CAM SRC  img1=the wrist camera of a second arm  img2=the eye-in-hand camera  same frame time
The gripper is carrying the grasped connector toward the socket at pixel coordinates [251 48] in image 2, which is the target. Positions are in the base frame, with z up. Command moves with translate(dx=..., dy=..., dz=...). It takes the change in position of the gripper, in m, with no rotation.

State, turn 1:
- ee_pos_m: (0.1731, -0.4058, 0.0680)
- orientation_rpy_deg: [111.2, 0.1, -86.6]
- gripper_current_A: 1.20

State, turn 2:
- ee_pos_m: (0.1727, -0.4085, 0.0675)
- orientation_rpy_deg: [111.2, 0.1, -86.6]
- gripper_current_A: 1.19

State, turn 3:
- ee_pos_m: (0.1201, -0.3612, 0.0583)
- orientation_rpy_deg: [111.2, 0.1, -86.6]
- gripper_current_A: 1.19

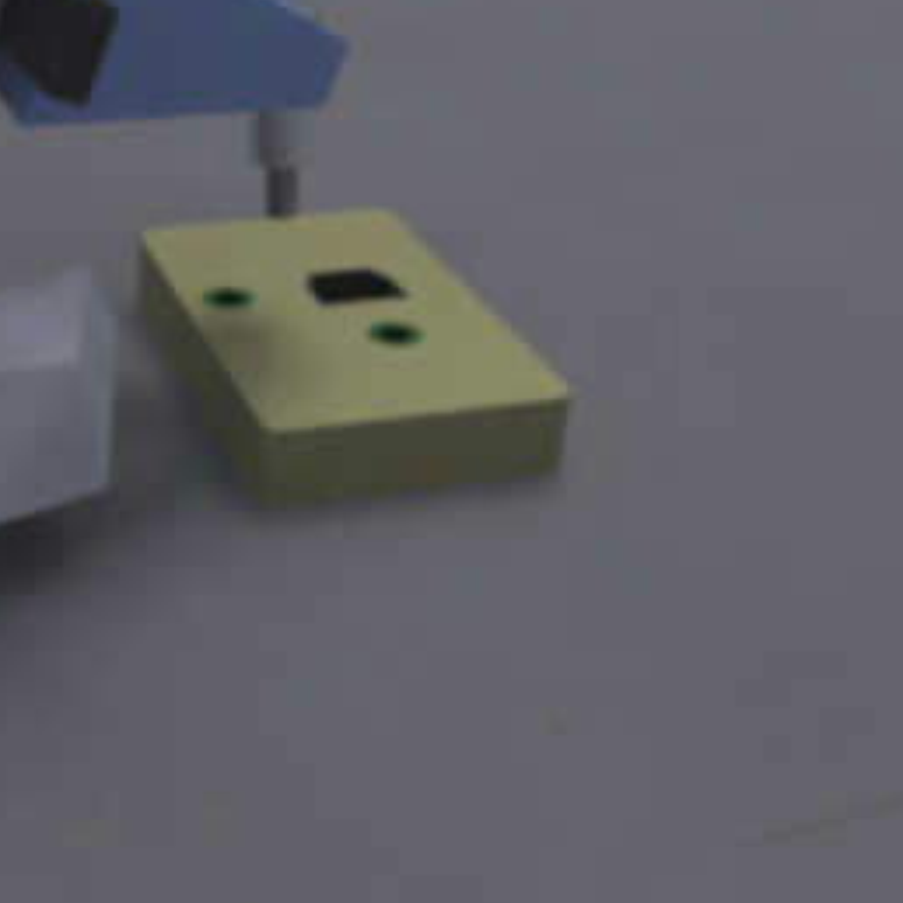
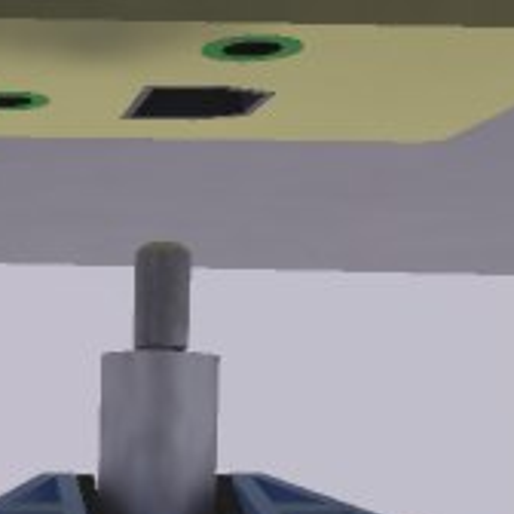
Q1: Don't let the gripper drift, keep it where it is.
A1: translate(dx=0.0000, dy=0.0000, dz=0.0000)
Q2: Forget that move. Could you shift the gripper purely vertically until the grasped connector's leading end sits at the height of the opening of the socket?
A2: translate(dx=0.0000, dy=0.0000, dz=-0.0176)
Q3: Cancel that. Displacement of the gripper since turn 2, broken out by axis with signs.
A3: (-0.0526, 0.0473, -0.0092)
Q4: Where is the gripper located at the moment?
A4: (0.1201, -0.3612, 0.0583)
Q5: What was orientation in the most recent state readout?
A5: [111.2, 0.1, -86.6]
